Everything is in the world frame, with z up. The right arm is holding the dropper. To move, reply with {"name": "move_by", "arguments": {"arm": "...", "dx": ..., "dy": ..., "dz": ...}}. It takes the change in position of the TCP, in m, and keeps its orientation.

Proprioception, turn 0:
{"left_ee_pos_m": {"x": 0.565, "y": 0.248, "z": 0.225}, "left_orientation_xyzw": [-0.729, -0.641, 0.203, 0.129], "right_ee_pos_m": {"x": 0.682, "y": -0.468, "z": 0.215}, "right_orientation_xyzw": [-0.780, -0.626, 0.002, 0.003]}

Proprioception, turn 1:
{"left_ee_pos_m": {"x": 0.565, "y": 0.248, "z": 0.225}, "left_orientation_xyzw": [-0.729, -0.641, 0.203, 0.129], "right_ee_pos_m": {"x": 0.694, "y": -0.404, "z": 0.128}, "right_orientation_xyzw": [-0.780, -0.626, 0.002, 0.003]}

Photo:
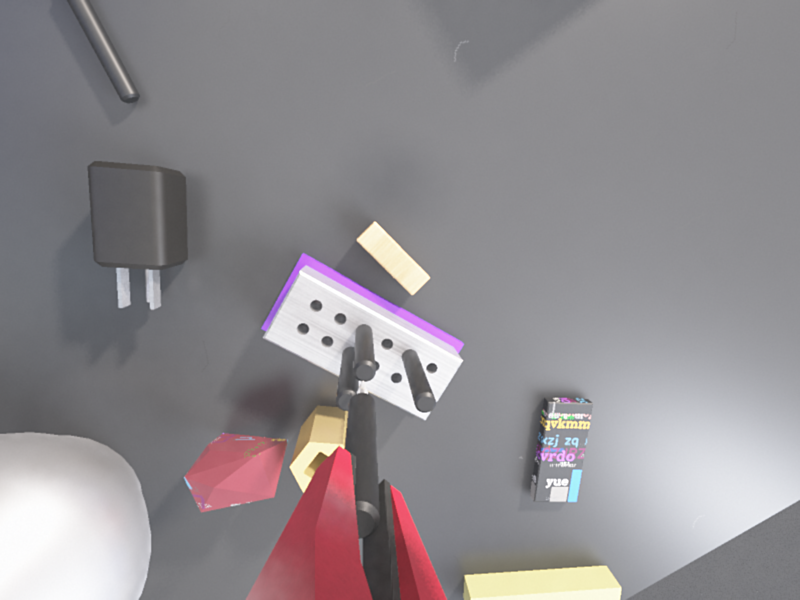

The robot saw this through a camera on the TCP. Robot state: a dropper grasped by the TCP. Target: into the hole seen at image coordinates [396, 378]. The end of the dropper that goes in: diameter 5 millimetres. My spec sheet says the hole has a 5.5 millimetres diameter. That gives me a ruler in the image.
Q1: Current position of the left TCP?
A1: {"x": 0.565, "y": 0.248, "z": 0.225}
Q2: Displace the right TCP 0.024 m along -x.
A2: {"name": "move_by", "arguments": {"arm": "right", "dx": -0.024, "dy": 0.000, "dz": 0.000}}
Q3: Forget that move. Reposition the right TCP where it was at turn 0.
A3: {"name": "move_by", "arguments": {"arm": "right", "dx": -0.012, "dy": -0.064, "dz": 0.087}}
